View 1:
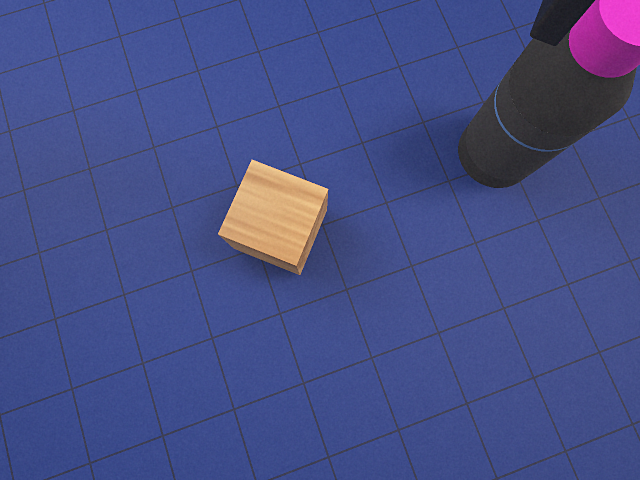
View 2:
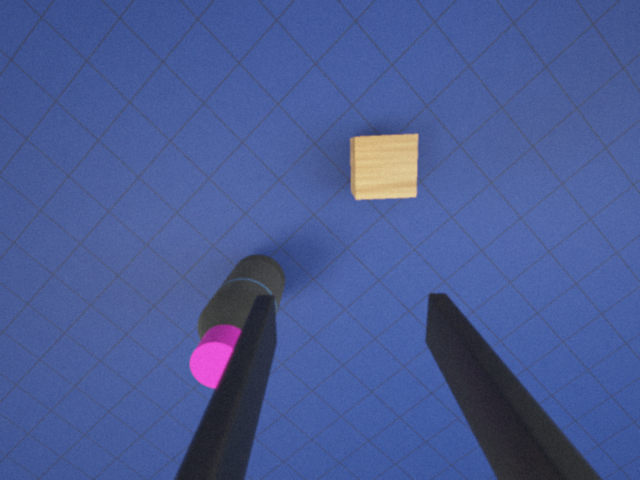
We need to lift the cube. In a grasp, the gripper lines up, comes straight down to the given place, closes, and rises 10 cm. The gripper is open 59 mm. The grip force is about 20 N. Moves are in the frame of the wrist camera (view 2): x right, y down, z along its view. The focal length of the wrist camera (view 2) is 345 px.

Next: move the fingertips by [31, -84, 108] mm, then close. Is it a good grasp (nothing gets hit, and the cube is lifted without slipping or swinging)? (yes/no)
yes

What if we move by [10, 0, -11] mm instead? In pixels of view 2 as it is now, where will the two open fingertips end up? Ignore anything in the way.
[301, 325] and [464, 324]

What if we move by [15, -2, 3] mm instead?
[315, 311] and [461, 310]

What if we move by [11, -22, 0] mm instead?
[303, 264] and [453, 262]
